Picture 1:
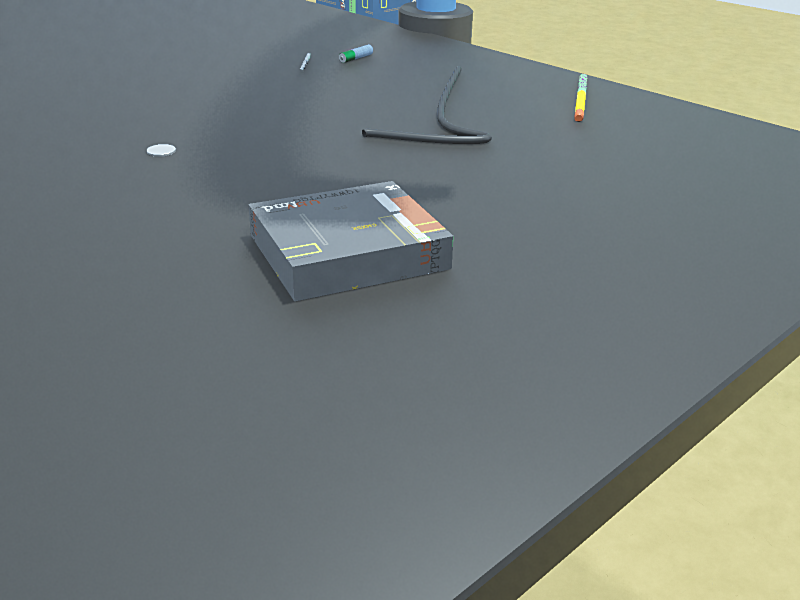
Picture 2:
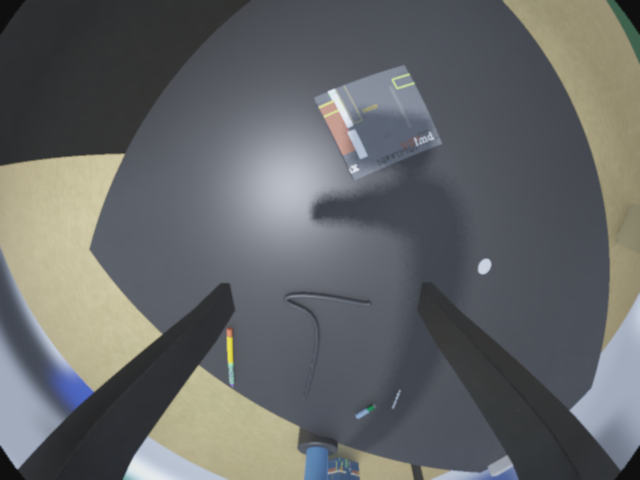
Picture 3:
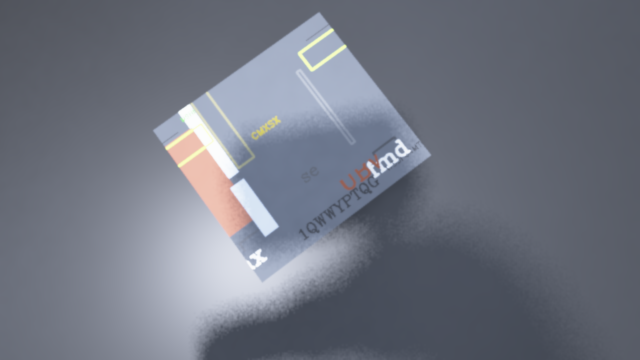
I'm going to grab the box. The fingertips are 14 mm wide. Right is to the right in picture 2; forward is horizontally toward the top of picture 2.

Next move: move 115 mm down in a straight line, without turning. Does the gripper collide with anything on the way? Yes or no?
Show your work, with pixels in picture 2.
Path of the gripper's tip: [325, 300] to [327, 230]
Height above the table: 157 mm to 42 mm
Nothing is in the way.
Answer: No
